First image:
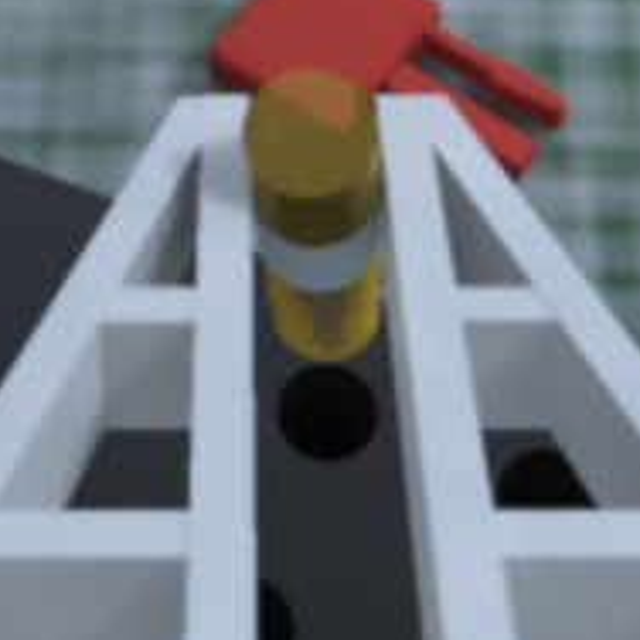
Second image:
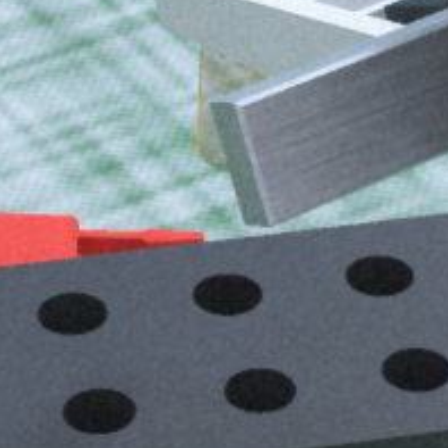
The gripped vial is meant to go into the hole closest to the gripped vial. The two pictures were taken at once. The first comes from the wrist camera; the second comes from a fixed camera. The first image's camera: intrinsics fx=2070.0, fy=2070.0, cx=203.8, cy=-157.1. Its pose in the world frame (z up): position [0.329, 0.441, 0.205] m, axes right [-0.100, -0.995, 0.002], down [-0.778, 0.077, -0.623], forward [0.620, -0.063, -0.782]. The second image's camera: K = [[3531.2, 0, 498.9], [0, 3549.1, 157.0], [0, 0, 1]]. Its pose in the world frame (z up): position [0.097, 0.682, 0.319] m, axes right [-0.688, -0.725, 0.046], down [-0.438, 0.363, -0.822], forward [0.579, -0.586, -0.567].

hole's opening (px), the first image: (327, 412)
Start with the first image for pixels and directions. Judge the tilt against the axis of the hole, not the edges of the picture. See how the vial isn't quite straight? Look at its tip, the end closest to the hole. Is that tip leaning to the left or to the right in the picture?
Right
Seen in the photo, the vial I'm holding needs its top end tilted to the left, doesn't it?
No
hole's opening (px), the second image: (227, 294)
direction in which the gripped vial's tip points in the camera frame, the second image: [-0.09, 0.70, 0.71]
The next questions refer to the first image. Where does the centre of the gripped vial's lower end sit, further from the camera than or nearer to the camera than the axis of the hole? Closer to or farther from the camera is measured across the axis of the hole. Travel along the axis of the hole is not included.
nearer
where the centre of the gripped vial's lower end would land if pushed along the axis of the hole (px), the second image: (228, 306)
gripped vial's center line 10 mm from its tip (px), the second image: (232, 97)
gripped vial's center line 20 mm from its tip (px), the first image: (319, 239)
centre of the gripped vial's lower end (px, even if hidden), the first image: (326, 310)
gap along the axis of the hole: 27.2 mm
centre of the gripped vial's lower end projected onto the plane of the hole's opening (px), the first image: (313, 436)
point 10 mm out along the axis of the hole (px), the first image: (332, 368)
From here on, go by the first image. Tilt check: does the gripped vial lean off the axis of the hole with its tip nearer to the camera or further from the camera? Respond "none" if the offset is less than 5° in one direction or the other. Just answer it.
further
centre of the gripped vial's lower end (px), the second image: (229, 149)
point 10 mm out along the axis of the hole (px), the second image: (227, 238)
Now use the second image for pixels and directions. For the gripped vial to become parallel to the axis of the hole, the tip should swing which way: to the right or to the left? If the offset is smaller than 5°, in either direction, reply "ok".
ok
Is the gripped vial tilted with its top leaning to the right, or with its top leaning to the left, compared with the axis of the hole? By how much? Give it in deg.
right, 2°
